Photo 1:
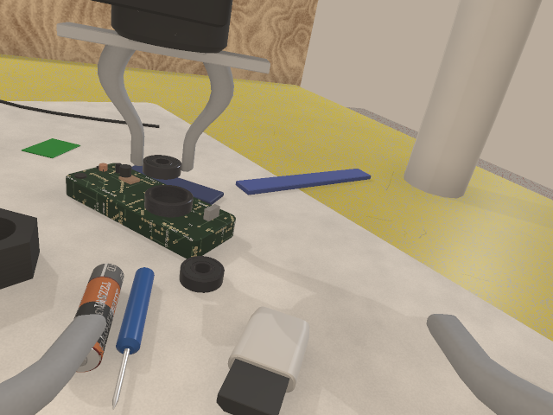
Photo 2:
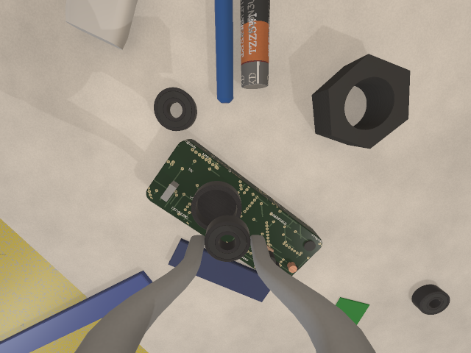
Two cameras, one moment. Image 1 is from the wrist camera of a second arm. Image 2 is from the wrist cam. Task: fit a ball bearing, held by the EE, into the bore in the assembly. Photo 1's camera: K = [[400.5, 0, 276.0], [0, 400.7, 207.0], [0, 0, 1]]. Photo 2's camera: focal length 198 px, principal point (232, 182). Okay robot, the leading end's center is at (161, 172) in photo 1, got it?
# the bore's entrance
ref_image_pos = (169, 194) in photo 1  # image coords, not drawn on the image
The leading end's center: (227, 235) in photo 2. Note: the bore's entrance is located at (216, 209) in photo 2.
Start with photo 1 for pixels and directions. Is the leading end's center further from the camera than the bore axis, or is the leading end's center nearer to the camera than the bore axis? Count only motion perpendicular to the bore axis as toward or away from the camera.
further

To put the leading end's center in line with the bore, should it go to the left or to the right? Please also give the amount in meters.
right, 0.006 m

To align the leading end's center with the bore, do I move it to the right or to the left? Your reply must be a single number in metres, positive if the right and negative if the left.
0.006
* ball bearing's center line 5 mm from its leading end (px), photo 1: (162, 164)
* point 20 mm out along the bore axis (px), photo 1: (171, 163)
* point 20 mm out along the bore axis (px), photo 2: (213, 227)
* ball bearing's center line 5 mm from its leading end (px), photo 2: (227, 240)
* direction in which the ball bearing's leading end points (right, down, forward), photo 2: [-0.01, -0.28, 0.96]
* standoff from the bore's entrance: 0.010 m
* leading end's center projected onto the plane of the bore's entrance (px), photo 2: (227, 225)
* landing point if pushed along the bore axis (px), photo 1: (160, 186)
